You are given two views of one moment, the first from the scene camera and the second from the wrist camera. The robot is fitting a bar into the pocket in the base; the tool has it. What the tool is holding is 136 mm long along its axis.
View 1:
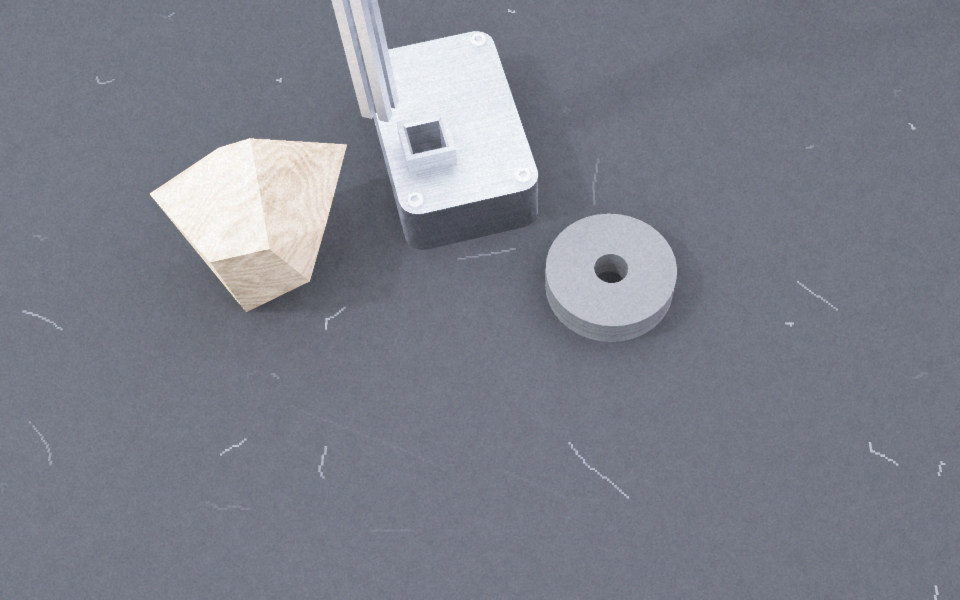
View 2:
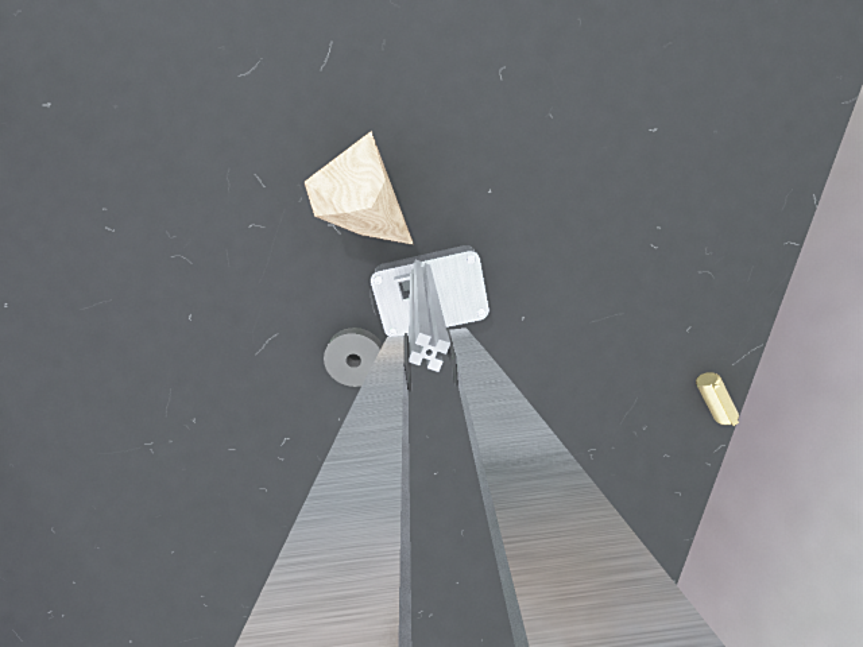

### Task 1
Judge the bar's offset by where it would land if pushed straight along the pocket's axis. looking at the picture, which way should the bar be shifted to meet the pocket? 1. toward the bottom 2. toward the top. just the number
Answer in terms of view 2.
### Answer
1

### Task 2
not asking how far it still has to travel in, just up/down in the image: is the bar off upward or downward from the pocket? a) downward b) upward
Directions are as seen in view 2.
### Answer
b
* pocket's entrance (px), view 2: (409, 289)

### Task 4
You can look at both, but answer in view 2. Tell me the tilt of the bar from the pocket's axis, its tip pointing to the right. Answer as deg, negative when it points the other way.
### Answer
-1.4
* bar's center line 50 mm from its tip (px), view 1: (355, 4)
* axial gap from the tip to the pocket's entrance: 6.9 mm
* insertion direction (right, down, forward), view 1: [0.03, 0.49, 0.87]
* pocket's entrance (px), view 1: (425, 135)

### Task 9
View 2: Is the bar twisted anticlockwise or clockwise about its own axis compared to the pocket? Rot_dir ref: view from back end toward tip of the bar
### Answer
clockwise

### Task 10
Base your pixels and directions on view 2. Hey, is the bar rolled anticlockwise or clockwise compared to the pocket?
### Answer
clockwise
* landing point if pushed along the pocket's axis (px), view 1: (382, 121)

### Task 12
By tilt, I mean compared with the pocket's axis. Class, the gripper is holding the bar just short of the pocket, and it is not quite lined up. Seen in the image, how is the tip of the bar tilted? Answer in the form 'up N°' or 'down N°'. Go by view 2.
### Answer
down 2.7°

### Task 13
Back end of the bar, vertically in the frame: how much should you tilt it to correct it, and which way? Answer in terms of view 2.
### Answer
2.7°, down
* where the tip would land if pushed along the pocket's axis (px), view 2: (420, 267)
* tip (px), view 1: (380, 108)
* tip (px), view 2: (420, 269)

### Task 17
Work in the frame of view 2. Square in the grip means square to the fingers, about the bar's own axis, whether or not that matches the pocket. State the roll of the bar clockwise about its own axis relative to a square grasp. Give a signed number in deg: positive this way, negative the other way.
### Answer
+26.8
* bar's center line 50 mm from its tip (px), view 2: (422, 287)
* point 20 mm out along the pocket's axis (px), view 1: (421, 99)
